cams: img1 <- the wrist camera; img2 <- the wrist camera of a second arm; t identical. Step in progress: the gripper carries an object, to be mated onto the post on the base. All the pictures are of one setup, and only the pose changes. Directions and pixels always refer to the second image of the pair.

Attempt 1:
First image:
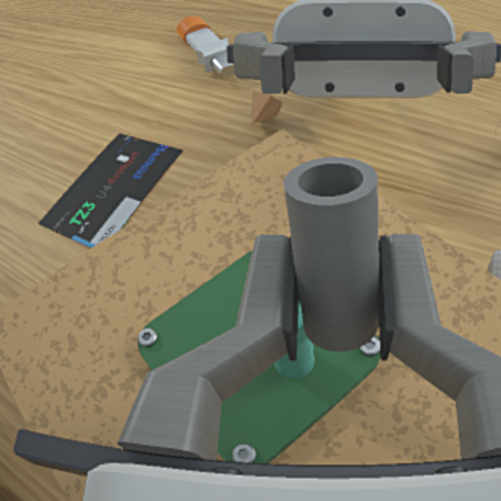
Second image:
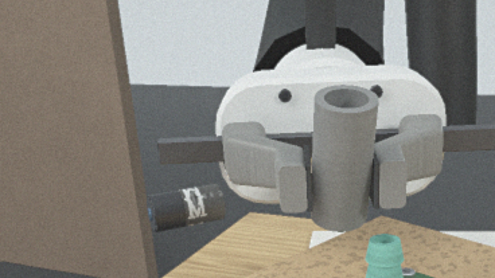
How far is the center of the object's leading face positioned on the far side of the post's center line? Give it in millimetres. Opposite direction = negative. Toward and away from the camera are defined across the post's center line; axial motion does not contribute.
4.4
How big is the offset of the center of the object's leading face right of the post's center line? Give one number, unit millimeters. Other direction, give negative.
-15.0
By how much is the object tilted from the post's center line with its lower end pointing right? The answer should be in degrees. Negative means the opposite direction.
-5
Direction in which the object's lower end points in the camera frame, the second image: [-0.02, 0.79, 0.62]

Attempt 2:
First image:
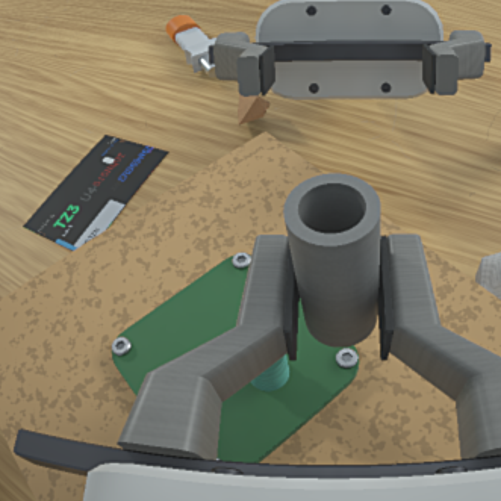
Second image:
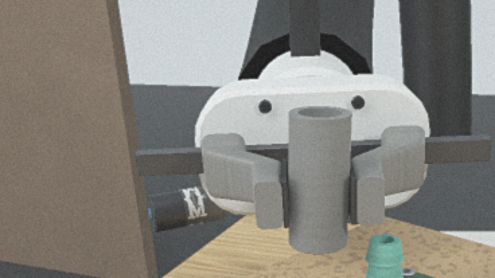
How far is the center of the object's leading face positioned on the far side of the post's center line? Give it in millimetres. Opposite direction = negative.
-5.3
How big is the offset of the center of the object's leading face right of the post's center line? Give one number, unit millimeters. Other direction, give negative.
-21.5
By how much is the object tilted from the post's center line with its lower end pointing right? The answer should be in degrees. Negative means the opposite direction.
-3
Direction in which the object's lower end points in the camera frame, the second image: [-0.01, 0.91, 0.41]

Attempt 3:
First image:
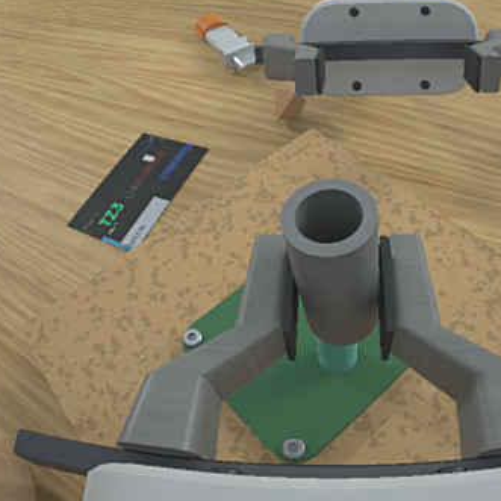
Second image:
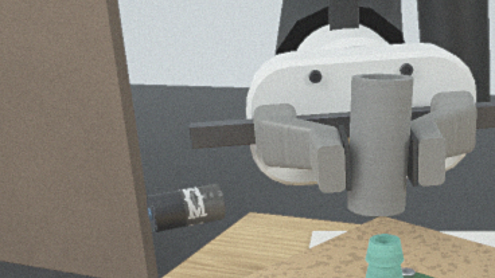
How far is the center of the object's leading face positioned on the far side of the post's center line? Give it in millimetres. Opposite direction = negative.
4.3
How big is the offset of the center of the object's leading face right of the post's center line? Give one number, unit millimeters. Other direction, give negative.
-2.9
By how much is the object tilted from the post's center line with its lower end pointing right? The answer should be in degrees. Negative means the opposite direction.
-2
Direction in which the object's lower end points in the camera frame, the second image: [0.00, 0.93, 0.37]

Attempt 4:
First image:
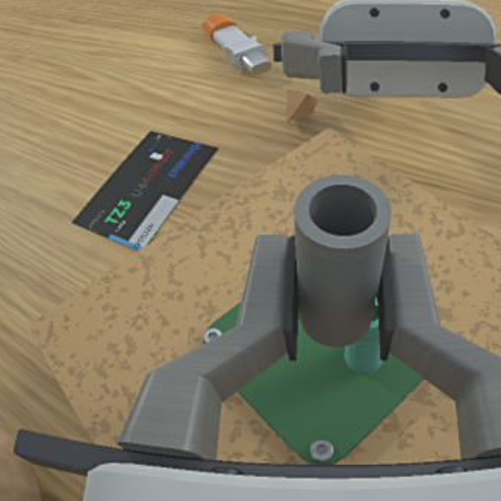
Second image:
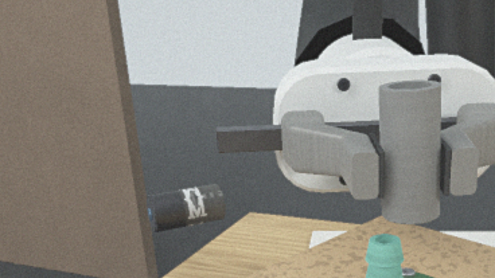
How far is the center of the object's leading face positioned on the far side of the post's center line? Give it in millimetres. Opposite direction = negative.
5.9
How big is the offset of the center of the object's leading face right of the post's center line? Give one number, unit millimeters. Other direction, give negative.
8.1
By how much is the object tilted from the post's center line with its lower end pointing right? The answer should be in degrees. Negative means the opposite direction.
2
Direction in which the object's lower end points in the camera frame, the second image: [0.08, 0.91, 0.40]
